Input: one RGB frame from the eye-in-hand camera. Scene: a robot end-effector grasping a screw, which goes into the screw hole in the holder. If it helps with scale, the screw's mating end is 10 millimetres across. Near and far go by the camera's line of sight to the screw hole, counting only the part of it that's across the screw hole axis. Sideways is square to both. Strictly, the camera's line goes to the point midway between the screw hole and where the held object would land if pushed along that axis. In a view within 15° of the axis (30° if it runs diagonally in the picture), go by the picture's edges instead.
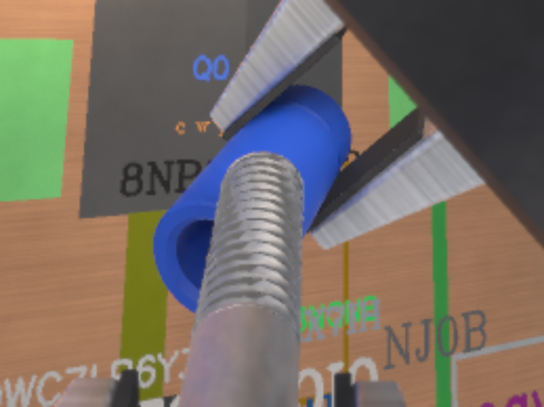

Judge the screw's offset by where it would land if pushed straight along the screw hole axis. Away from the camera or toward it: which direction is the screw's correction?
Away from the camera.

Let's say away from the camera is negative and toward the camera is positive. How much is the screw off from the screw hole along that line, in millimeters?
+16.0 mm

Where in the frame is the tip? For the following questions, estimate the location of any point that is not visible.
(263, 185)

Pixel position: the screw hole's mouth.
(210, 264)

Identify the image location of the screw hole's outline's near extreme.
(230, 235)

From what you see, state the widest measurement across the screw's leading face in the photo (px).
80 px

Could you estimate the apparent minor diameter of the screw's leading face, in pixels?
70 px

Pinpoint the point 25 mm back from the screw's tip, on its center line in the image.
(242, 367)

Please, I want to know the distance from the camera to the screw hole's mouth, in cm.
10.5 cm

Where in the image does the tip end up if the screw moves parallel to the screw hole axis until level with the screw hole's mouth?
(268, 178)
